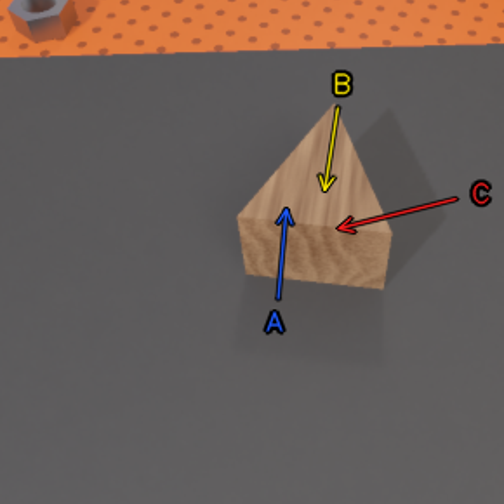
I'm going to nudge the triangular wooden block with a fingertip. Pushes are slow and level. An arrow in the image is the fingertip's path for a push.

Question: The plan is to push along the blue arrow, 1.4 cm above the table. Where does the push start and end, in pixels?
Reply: From (278, 298) to (286, 209)

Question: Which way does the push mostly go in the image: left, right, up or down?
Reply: up

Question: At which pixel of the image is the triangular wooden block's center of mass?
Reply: (321, 211)

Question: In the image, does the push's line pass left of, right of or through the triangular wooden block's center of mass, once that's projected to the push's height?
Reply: Left of it

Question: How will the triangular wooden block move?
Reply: It slides, and turns clockwise by about 30° (seen from above).
